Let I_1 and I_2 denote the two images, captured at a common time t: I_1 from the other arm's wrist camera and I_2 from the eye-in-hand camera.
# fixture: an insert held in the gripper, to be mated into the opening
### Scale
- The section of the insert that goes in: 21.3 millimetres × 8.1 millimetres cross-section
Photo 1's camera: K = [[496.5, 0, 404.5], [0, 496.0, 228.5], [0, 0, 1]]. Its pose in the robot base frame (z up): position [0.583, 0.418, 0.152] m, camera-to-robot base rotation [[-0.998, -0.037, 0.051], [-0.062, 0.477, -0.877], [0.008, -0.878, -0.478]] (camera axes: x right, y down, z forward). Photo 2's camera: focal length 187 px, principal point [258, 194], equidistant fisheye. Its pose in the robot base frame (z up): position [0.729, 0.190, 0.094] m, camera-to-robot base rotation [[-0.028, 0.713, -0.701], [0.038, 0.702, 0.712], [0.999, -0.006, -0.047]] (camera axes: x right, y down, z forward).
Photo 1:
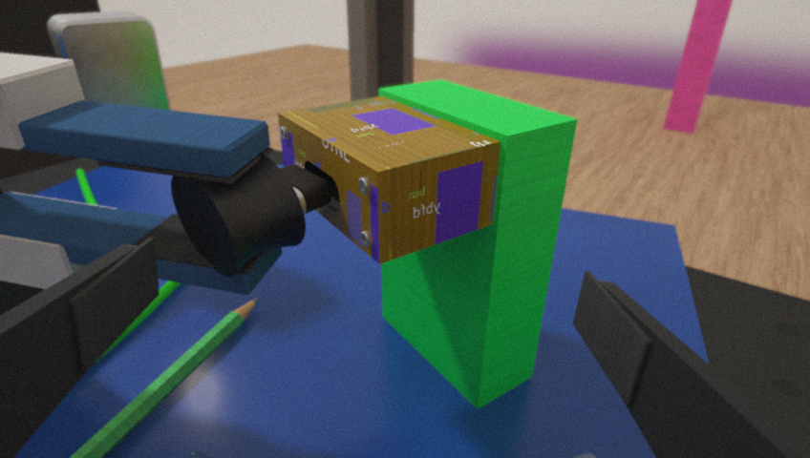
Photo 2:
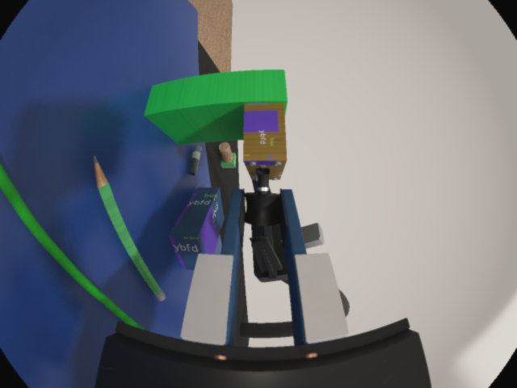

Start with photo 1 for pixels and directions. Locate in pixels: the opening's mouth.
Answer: [321, 185]
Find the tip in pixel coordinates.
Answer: [311, 183]
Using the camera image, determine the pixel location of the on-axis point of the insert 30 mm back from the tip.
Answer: [219, 218]
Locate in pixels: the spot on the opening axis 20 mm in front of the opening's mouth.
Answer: [257, 200]
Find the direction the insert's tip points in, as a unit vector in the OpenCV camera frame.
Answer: [0.71, -0.37, 0.60]
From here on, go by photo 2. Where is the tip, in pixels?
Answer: [263, 174]
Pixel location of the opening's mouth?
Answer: [262, 171]
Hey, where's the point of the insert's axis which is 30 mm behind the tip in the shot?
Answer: [261, 214]
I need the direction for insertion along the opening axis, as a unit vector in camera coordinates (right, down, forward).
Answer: [0.00, -0.99, 0.11]
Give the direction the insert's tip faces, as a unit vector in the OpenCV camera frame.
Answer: [0.03, -1.00, -0.07]
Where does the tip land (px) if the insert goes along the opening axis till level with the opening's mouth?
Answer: [263, 171]
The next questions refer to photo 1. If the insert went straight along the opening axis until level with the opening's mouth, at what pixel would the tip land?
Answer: [318, 181]
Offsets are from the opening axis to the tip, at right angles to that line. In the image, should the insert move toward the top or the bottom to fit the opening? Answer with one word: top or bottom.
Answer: bottom
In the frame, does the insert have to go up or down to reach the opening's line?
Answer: It has to go down in the frame.
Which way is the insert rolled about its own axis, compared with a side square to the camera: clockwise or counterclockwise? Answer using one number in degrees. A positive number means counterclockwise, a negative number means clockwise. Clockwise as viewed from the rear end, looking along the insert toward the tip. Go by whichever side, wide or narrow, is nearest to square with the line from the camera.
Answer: -31
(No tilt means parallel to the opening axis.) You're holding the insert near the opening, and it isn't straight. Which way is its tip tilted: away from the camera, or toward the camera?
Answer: away
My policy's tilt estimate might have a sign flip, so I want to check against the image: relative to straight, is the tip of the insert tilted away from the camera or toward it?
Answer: The tip is tilted away from the camera.
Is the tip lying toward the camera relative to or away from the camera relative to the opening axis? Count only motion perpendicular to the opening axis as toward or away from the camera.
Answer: Away
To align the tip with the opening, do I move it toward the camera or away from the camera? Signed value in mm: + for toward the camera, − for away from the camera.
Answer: 1.3
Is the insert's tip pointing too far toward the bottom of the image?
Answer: No
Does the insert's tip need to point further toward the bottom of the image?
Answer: Yes
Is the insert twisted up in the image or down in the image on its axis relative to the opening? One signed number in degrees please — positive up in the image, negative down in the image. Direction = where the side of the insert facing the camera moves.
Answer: -3
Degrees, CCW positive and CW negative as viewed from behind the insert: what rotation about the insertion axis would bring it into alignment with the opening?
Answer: 3°
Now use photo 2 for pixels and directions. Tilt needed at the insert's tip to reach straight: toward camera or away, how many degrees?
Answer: Away, 10°
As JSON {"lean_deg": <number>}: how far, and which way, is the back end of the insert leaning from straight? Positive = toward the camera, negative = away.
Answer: {"lean_deg": -10}
